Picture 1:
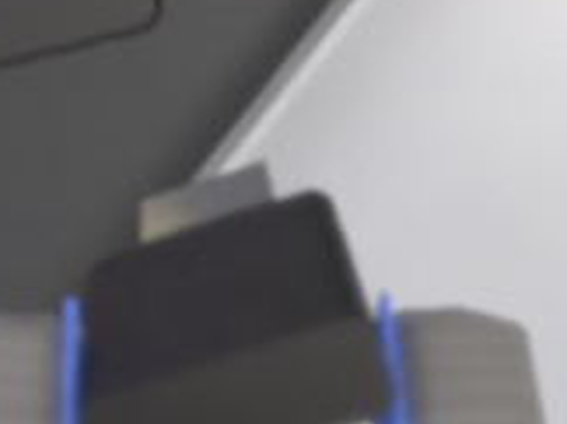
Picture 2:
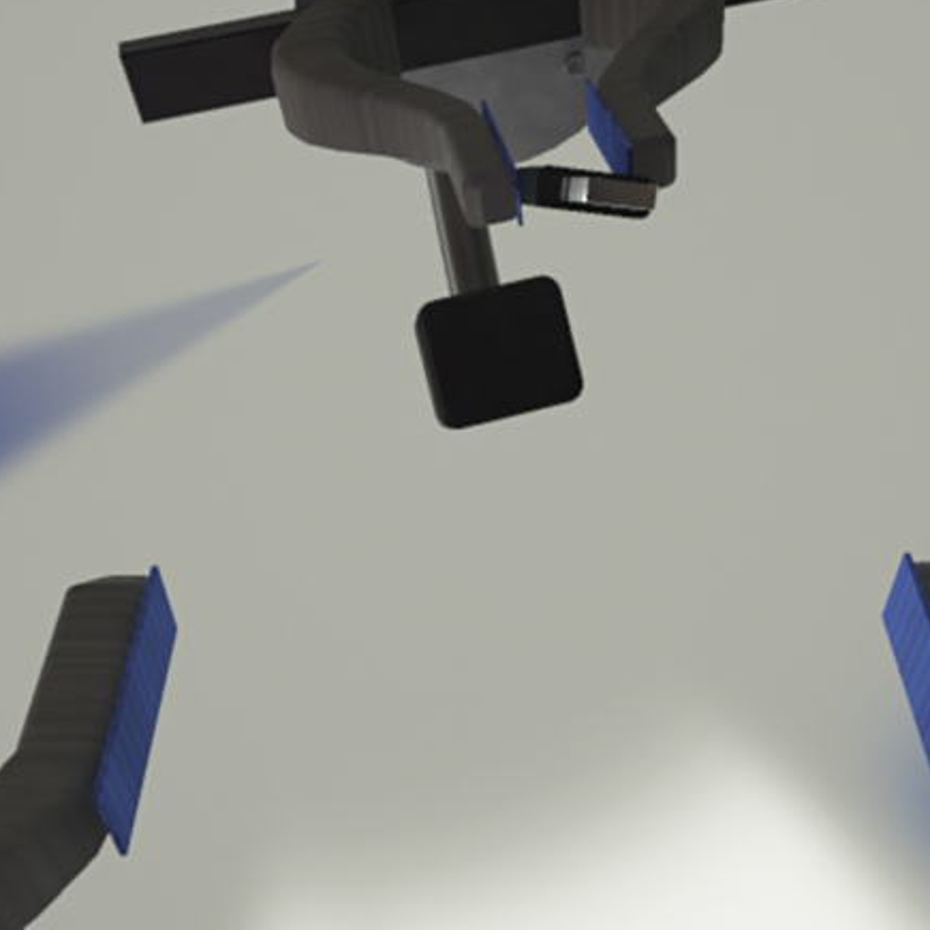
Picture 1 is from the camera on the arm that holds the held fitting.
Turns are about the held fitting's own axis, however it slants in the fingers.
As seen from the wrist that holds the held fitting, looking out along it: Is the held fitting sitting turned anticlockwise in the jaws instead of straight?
Yes
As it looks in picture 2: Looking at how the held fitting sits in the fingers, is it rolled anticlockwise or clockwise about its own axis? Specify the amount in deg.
18 degrees clockwise
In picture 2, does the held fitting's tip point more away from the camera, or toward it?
Toward
